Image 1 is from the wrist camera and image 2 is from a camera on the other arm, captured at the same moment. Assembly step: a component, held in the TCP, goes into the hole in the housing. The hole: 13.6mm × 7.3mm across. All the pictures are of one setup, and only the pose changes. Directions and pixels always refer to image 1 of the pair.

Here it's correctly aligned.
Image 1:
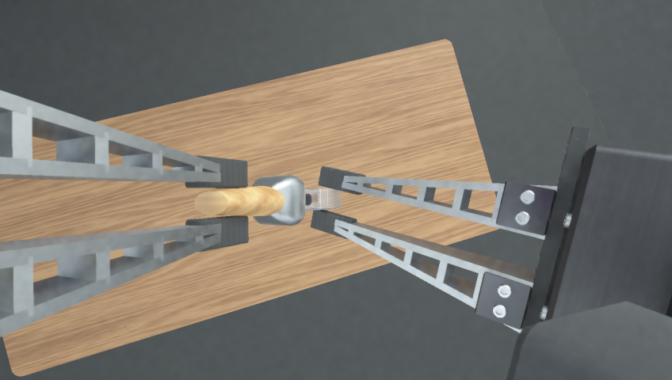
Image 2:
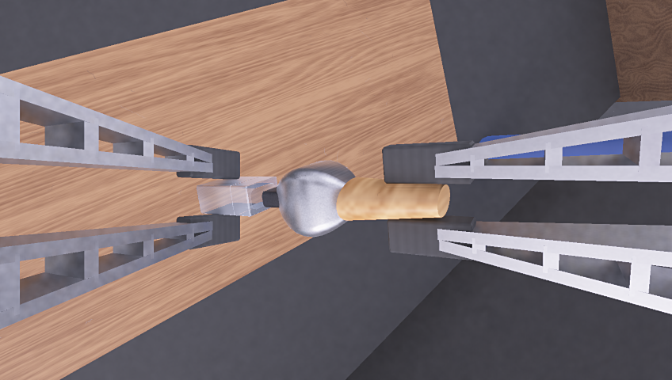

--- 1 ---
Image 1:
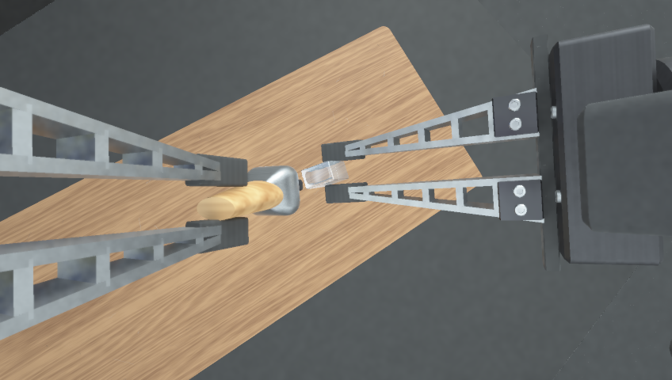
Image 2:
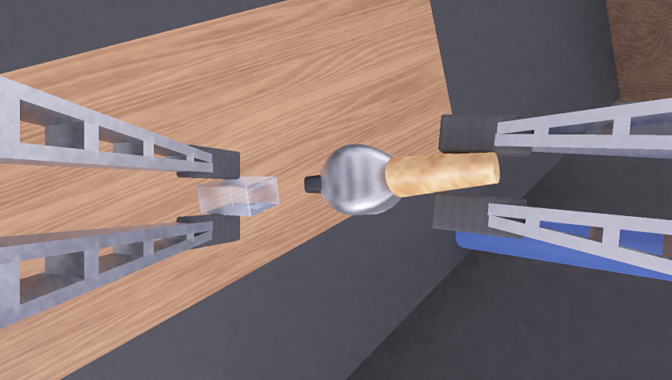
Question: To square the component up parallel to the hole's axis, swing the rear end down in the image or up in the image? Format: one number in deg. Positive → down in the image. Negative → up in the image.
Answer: -5
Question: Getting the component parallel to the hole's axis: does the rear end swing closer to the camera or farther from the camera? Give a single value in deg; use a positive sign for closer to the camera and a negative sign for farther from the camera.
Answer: -1
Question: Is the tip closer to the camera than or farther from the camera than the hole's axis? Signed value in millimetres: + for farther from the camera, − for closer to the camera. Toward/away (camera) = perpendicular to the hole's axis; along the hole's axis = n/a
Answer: 6
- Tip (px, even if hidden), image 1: [292, 185]
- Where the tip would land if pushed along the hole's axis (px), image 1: [306, 183]
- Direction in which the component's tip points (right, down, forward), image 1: [0.33, -0.15, 0.93]

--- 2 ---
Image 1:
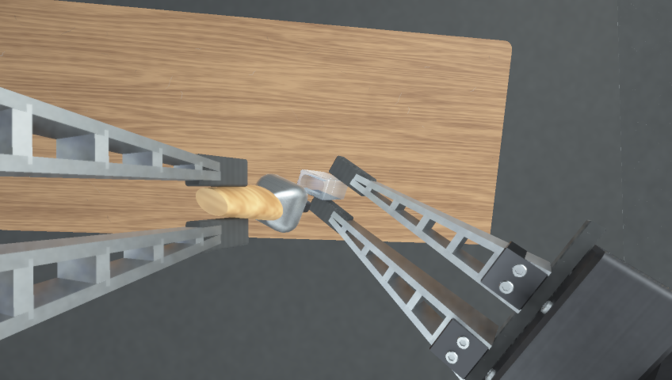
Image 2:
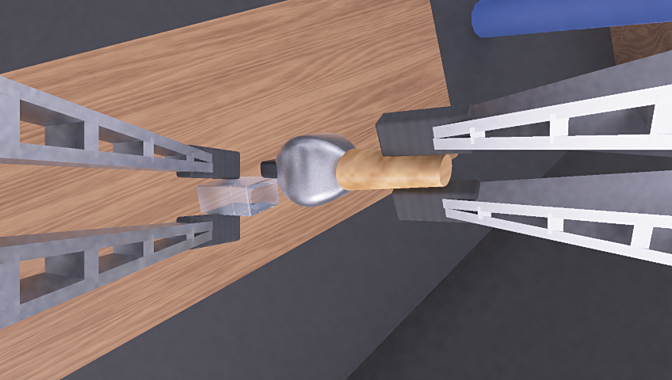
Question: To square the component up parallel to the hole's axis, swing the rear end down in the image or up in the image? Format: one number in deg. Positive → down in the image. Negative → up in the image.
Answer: 2
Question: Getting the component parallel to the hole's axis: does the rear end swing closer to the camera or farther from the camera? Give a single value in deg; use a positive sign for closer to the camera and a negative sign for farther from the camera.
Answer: -1
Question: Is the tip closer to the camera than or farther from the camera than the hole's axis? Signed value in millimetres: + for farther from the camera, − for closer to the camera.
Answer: 4
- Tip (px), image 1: [300, 203]
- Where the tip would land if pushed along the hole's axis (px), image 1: [305, 202]
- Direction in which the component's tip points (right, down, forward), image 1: [0.43, 0.04, 0.90]
